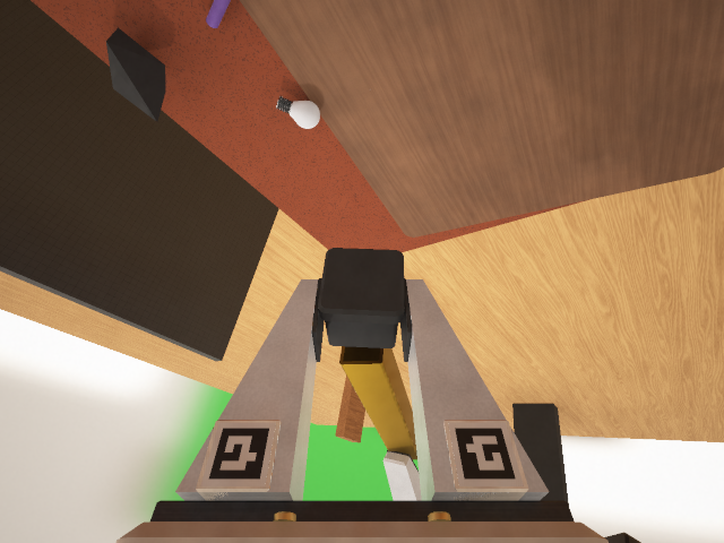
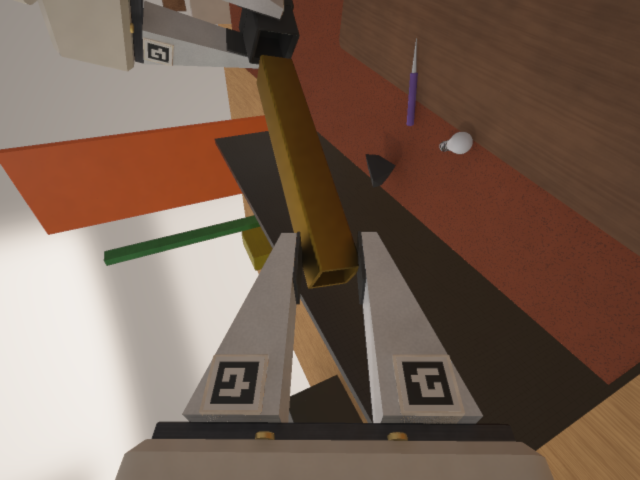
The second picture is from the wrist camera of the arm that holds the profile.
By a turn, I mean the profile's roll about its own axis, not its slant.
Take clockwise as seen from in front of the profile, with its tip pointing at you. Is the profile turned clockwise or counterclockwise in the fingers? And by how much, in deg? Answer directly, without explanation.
19° counterclockwise

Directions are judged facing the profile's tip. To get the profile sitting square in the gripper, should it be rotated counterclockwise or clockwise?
Clockwise

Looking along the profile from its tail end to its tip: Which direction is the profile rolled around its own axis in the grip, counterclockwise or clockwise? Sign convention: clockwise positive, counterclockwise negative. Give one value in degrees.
19
